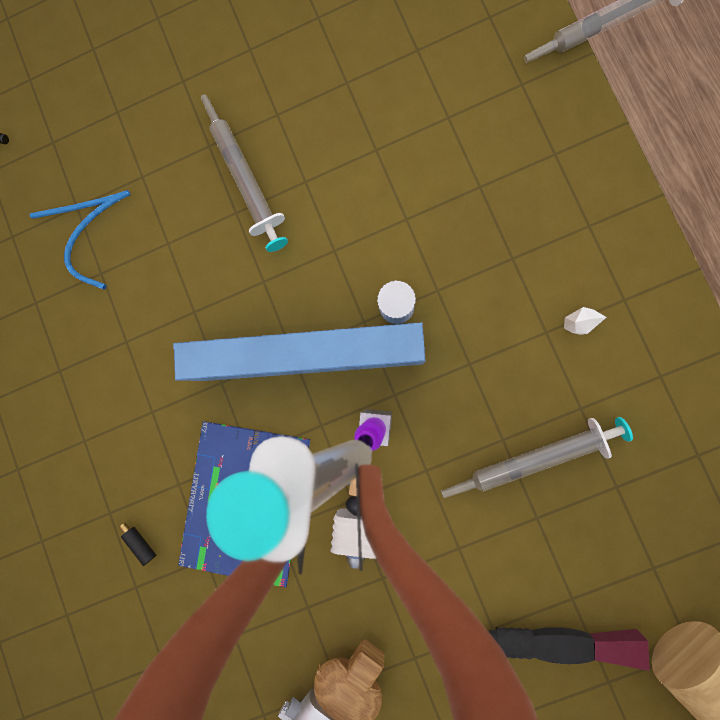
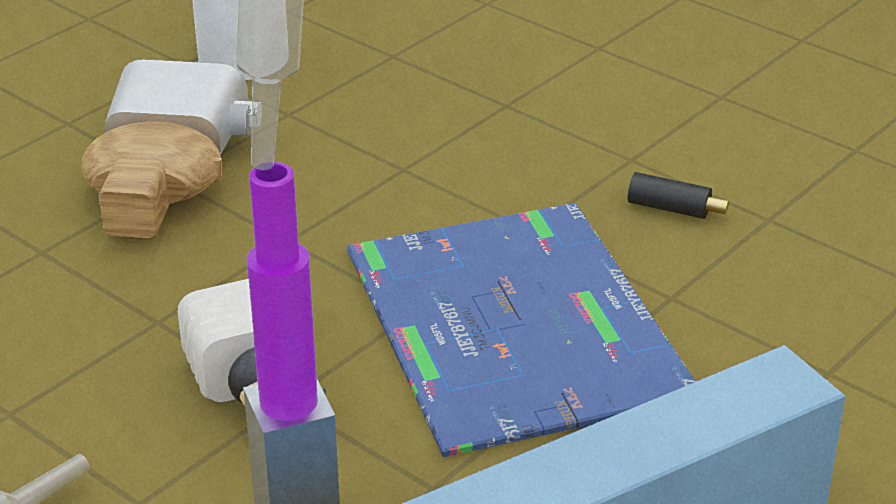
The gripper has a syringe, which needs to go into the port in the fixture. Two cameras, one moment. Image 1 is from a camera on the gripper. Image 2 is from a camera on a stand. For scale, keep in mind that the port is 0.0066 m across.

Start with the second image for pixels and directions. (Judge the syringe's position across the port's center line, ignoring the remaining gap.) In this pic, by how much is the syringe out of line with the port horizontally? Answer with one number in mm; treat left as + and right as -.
+1.7 mm
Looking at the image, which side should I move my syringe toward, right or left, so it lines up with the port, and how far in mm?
Right, 1.7 mm
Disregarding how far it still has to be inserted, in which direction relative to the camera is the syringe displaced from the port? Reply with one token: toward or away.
away
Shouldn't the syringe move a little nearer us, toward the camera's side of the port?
Yes
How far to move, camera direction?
3.1 mm toward the camera.
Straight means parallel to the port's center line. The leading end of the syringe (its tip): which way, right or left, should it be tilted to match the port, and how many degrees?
Right, 6°
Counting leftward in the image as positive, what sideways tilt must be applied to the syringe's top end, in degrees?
6°
